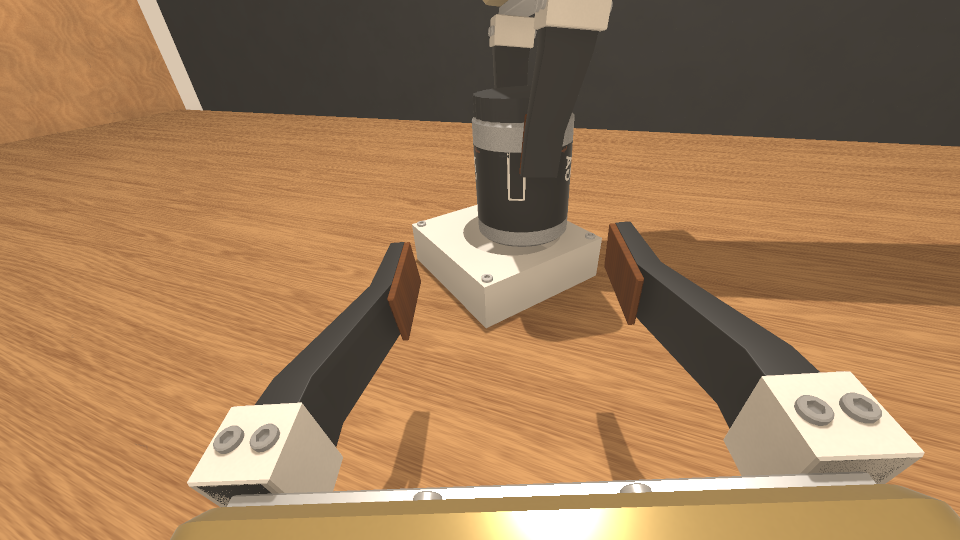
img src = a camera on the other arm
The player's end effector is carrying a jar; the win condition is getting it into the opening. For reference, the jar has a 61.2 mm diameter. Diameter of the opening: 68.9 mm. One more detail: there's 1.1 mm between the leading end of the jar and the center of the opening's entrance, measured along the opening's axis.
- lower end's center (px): (522, 227)
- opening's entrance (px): (511, 229)
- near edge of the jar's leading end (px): (522, 246)
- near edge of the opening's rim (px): (510, 255)
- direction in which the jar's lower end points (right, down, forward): [0.06, 0.85, 0.53]
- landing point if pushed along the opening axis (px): (522, 228)
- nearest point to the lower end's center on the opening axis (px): (511, 228)
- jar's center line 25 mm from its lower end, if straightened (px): (523, 194)

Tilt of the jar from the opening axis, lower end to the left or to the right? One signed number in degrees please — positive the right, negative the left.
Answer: 1

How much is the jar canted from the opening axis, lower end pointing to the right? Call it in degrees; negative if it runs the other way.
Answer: 1

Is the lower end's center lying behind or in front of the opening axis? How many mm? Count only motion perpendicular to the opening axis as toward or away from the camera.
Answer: behind, 1.8 mm

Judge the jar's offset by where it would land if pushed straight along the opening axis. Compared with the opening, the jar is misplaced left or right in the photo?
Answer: Right
